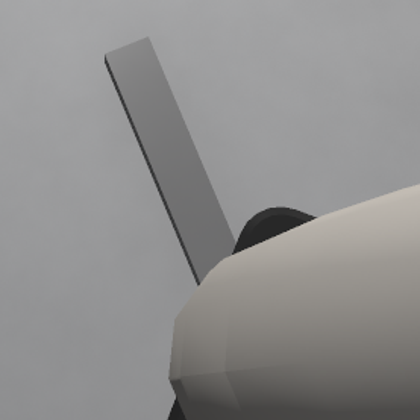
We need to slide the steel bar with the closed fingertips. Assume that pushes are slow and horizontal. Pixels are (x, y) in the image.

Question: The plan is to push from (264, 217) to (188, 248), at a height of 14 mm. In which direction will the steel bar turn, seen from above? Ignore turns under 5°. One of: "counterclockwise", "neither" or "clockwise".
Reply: clockwise

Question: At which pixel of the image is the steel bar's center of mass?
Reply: (174, 165)
